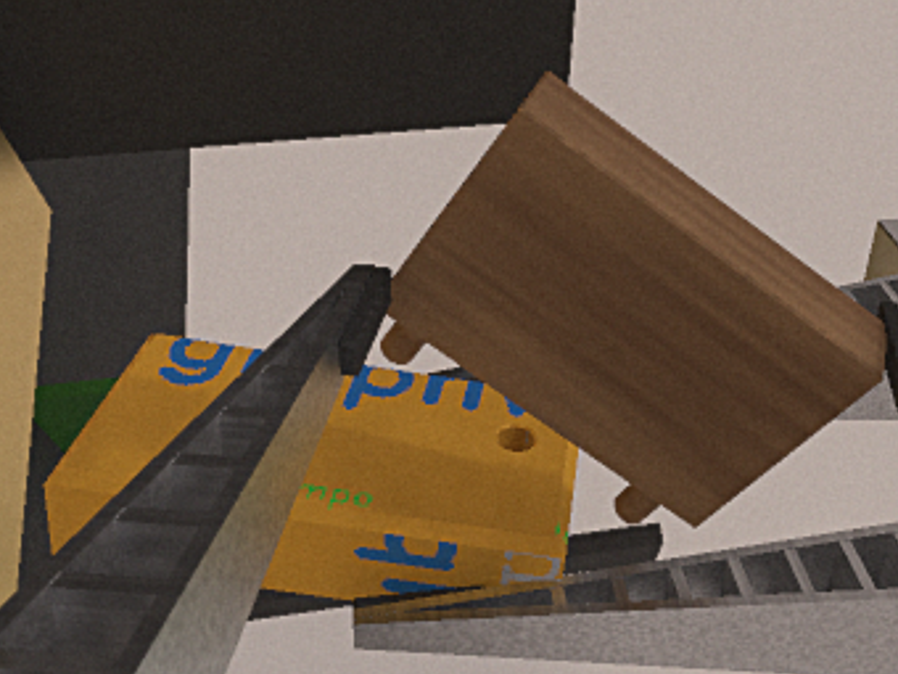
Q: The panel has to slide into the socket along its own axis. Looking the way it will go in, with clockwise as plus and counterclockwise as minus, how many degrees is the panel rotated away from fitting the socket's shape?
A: +9°
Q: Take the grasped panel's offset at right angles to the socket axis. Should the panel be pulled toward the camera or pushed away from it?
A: pushed
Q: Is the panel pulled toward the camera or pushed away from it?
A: pulled
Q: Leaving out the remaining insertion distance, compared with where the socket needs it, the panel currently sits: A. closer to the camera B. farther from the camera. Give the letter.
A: A
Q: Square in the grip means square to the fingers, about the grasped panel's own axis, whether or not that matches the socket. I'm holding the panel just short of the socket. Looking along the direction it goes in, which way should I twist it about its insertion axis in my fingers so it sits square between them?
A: Counterclockwise
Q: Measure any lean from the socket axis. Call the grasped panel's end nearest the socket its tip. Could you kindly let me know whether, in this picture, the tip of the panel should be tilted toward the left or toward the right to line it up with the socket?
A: The tip should be tilted toward the right.
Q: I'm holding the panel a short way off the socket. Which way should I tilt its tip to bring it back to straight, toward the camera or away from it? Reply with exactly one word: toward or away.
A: toward
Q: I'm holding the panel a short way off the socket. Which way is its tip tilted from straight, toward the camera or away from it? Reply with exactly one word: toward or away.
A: away
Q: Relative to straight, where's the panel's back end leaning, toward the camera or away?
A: It's leaning toward the camera.
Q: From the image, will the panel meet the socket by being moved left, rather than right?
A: Yes
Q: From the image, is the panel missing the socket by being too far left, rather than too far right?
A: No
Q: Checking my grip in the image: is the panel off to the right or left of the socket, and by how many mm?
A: Right, 18.7 mm
